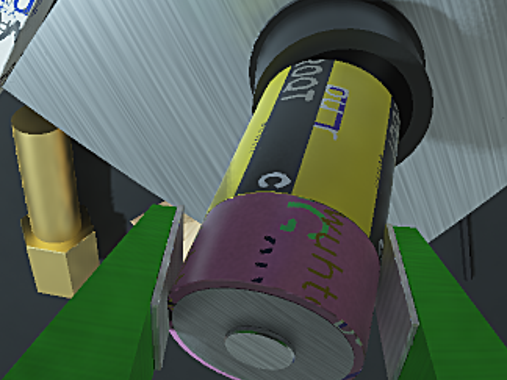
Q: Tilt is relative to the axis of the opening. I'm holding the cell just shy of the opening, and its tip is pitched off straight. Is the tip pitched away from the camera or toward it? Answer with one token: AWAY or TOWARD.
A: TOWARD
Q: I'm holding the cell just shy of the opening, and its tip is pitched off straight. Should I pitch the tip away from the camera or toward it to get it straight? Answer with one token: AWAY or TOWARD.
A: AWAY
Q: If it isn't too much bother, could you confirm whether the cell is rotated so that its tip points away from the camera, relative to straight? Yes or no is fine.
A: No
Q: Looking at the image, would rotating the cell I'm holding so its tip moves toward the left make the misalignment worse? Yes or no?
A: No
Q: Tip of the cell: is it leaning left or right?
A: Right.
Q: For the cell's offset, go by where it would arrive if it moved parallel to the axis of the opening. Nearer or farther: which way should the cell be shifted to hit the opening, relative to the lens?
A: Farther
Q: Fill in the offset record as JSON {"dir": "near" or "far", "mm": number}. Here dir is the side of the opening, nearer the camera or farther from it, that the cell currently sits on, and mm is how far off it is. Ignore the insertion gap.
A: {"dir": "near", "mm": 0.8}
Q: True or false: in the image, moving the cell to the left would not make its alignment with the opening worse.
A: False
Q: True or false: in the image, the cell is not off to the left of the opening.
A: False
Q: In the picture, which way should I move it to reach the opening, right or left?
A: right
